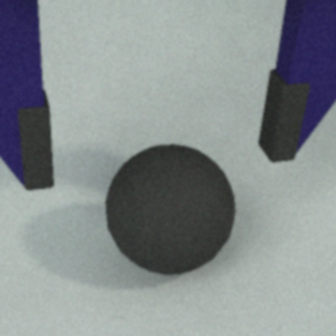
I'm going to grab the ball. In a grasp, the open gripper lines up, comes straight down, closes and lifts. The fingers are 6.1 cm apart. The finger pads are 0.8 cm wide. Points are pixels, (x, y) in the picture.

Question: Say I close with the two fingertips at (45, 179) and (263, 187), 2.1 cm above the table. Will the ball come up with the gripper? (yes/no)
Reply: yes
